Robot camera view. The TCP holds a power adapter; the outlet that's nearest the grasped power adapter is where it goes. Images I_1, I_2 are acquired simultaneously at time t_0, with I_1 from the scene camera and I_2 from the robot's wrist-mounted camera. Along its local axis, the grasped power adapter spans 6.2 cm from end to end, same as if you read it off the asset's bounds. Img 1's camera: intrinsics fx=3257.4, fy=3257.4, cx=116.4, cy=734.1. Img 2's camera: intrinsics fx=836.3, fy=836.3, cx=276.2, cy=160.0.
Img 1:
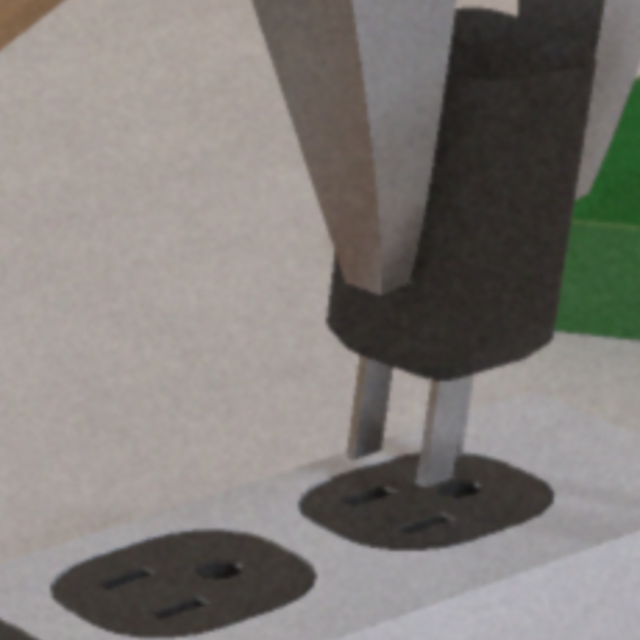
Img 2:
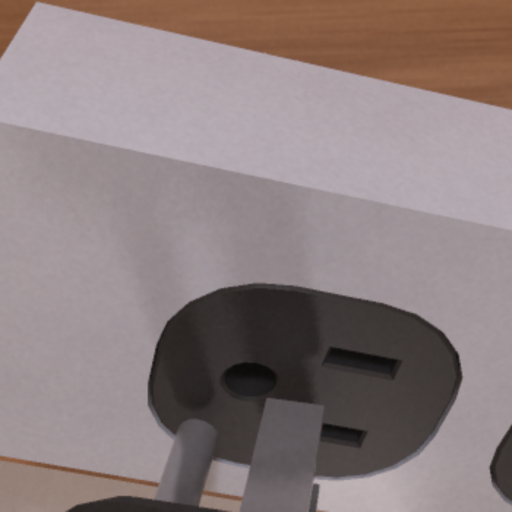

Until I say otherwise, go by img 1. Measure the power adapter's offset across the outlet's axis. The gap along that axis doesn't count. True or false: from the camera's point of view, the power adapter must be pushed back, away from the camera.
False
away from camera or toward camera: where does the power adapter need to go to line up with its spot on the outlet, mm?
toward camera, 7.8 mm
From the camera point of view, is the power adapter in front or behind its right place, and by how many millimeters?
Behind, 7.8 mm
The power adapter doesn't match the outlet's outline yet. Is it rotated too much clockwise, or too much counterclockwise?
It's rotated too much counterclockwise.
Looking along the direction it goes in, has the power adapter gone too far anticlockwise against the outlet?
Yes
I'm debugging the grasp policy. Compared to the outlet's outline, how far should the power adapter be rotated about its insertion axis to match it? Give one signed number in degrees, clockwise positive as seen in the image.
13°
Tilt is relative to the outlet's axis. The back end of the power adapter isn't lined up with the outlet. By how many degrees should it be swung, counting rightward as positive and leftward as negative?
-9°
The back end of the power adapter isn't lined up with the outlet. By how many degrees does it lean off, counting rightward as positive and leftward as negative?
+9°
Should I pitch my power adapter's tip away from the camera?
Yes.
